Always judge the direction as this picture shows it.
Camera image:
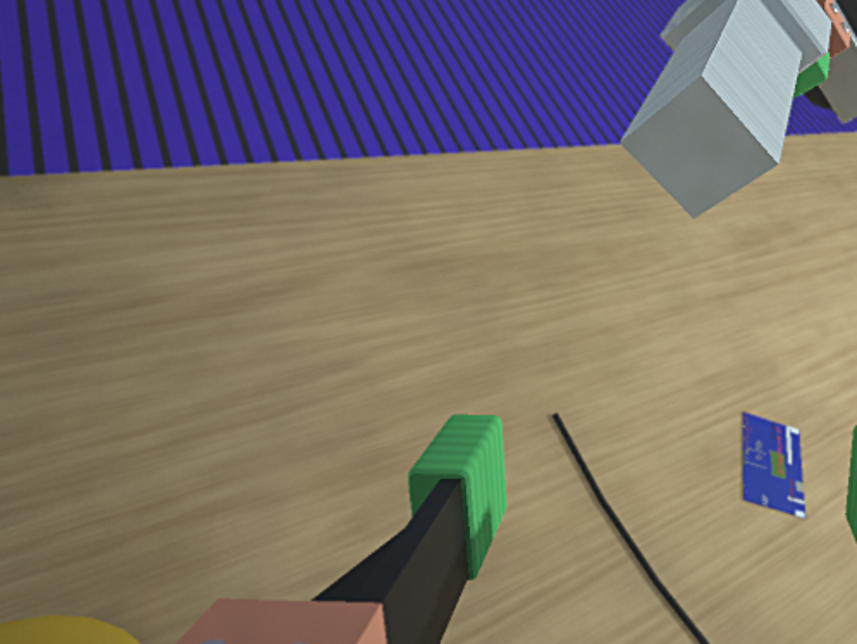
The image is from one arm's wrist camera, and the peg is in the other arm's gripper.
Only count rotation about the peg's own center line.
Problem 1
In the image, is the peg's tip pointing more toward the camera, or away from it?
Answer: toward

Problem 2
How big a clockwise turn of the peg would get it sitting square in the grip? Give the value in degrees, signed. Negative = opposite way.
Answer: 6

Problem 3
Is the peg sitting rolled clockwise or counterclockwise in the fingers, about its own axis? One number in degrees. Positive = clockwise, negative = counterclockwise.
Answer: -6
